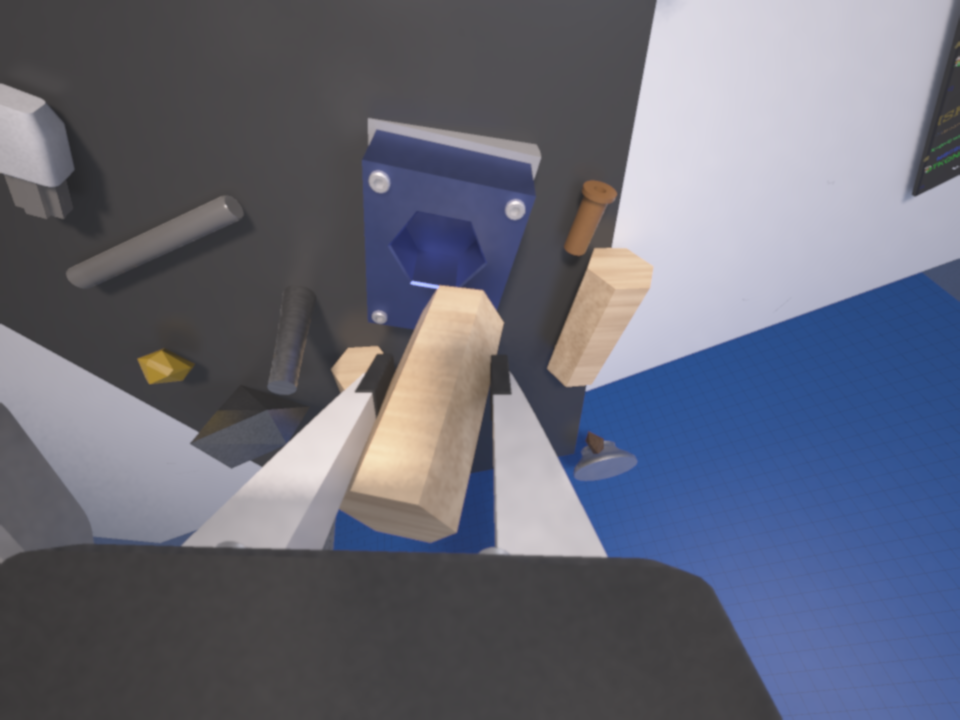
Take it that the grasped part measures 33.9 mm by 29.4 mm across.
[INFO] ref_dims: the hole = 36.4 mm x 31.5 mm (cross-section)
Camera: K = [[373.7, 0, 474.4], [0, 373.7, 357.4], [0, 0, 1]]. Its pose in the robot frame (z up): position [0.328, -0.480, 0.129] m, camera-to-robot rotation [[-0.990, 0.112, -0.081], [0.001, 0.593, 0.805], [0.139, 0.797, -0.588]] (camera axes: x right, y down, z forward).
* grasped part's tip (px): (462, 317)
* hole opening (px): (438, 255)
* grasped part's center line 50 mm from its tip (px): (428, 419)
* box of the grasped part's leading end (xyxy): [424, 286, 501, 344]
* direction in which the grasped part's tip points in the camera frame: [0.20, -0.73, 0.65]
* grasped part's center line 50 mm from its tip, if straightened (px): (455, 427)
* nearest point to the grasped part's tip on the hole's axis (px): (435, 273)
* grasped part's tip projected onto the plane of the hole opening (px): (463, 299)
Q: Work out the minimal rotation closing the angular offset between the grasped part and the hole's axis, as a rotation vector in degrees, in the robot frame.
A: [-4, -10, 0]
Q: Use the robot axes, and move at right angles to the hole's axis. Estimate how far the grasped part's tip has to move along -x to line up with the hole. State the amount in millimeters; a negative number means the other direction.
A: -9
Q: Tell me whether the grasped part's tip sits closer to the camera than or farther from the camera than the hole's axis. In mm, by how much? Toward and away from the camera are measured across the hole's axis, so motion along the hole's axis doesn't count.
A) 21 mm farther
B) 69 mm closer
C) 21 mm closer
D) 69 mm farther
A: A
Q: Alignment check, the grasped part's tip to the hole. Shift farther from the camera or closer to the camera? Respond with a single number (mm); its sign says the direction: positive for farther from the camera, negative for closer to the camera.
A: -21
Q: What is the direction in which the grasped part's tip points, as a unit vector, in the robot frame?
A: [-0.33, 0.09, -0.94]
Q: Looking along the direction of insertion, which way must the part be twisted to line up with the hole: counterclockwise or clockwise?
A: clockwise
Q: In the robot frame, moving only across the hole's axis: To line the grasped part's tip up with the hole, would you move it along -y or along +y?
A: -y
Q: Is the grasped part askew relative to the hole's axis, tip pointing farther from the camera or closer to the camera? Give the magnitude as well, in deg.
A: farther, 2.3°
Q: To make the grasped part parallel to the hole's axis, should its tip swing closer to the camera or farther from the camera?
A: closer
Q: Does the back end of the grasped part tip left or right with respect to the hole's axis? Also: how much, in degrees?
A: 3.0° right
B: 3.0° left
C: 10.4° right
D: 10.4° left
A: D
